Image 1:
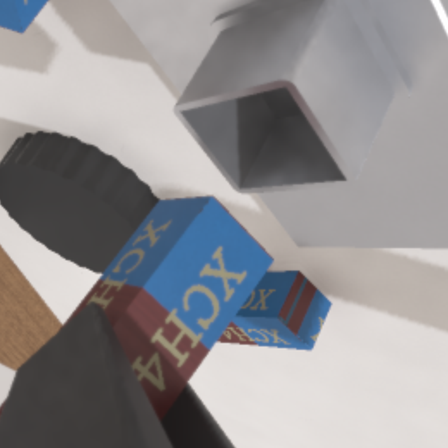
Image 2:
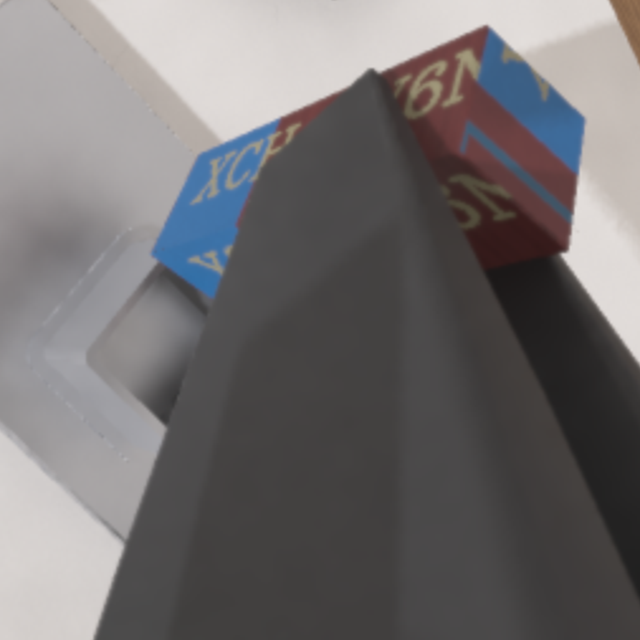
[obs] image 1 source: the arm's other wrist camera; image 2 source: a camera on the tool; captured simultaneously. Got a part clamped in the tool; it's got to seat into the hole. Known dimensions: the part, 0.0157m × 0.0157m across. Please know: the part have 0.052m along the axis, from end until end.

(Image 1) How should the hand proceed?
Tilt the part's back end 8 deg to the right and 7 deg nearer to the camera, pivoting on its tip. Twist it 11 deg clockwise, as seen from its back end. Shift the part 13.8 mm nearer to the camera. Then slide it straight in.
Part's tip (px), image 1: (214, 227)
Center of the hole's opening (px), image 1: (259, 144)
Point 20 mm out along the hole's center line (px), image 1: (205, 246)
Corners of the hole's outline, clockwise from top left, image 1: (179, 111), (286, 86), (347, 180), (239, 189)
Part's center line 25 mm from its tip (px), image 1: (128, 343)
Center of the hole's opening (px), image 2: (189, 344)
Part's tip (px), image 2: (218, 235)
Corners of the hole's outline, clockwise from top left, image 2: (185, 241), (274, 334), (193, 454), (94, 356)
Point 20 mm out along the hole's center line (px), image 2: (261, 349)
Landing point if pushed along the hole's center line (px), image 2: (189, 239)
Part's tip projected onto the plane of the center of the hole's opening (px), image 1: (235, 188)
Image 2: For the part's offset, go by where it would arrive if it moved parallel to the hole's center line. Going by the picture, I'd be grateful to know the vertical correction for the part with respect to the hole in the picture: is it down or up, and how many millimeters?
Down, 13.8 mm
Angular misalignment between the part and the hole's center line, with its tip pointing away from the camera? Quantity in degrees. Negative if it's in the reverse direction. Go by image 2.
-8
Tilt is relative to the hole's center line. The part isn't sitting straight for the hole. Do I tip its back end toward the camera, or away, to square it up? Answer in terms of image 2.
Toward
